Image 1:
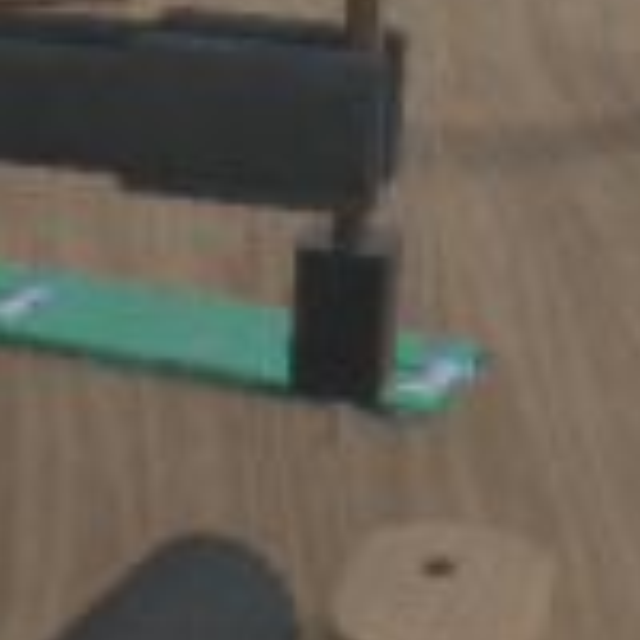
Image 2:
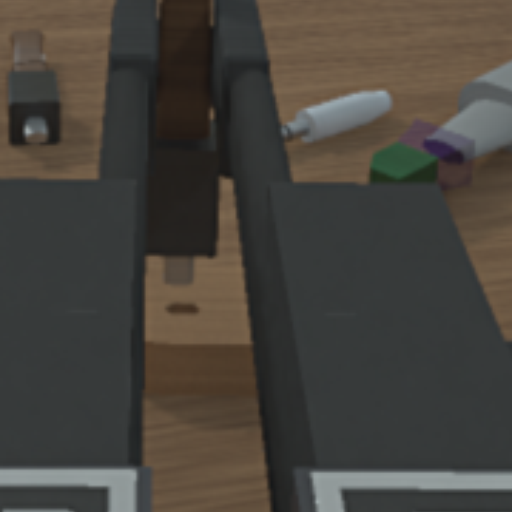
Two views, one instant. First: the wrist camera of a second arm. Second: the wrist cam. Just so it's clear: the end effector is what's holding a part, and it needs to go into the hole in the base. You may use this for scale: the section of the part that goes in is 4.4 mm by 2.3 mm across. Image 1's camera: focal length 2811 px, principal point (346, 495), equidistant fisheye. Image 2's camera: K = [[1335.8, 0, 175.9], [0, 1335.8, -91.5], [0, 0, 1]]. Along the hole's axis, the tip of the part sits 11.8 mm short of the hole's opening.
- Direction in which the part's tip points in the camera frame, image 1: [-0.06, 0.92, 0.38]
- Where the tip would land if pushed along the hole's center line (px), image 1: (329, 547)
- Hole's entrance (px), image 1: (437, 566)
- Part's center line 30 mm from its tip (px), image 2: (183, 80)
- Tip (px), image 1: (336, 443)
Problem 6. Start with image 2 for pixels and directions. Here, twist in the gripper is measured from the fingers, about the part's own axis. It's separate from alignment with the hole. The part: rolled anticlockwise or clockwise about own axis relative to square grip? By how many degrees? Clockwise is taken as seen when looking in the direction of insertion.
Unclear from this view: somewhere between 32.0 deg clockwise and 4.0 deg anticlockwise. A closer look or another angle would help.
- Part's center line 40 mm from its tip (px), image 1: (362, 68)
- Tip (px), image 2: (178, 281)
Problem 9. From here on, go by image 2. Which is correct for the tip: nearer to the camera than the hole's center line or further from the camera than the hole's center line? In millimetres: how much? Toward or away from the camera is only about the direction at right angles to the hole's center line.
Nearer, 11.7 mm
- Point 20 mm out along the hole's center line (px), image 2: (186, 187)
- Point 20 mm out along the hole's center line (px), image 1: (452, 386)
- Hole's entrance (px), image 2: (183, 308)
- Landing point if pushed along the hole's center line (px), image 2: (176, 355)
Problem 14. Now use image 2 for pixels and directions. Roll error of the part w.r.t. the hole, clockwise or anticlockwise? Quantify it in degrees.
Can't tell exactly from this view: probably between 32.0 deg clockwise and 4.0 deg anticlockwise. I'd look again from closer, or from another side.
